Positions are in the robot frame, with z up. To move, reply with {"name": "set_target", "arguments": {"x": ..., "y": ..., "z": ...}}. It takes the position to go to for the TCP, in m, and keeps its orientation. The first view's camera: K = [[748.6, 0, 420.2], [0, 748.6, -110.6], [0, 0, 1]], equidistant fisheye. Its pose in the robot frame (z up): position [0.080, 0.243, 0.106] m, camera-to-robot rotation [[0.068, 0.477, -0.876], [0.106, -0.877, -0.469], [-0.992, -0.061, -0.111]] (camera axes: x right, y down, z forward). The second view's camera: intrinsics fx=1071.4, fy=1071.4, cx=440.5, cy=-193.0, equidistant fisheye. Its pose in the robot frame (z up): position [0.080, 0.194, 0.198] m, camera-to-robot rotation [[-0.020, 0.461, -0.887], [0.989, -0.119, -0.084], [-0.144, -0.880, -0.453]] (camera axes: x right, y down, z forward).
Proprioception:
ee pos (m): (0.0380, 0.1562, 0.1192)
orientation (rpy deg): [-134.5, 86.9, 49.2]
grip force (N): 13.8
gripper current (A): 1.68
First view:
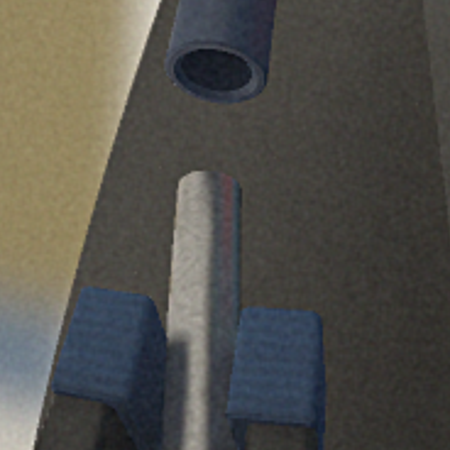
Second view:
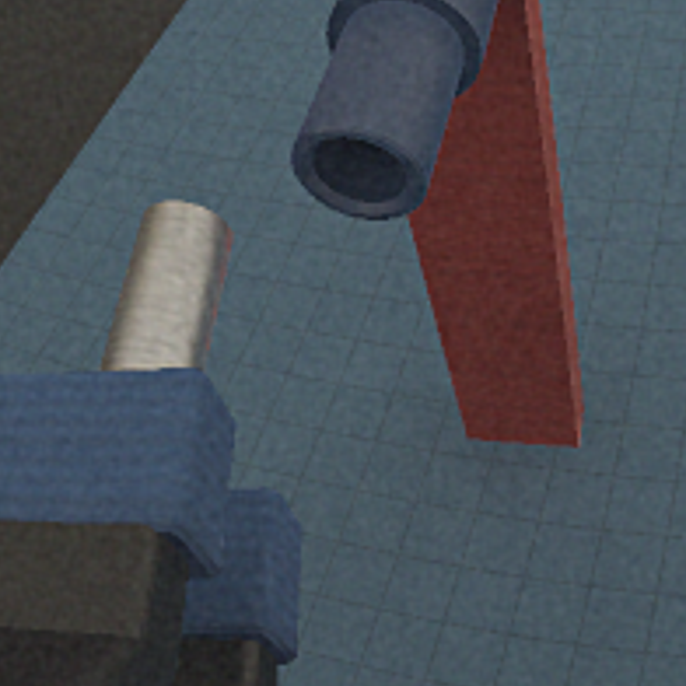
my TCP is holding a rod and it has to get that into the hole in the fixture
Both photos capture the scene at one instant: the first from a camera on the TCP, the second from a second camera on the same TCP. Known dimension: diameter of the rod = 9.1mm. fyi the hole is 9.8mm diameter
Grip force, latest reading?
13.8 N

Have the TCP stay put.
{"name": "set_target", "arguments": {"x": 0.0380, "y": 0.1562, "z": 0.1192}}

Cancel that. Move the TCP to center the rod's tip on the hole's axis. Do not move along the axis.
{"name": "set_target", "arguments": {"x": 0.0407, "y": 0.1706, "z": 0.1182}}
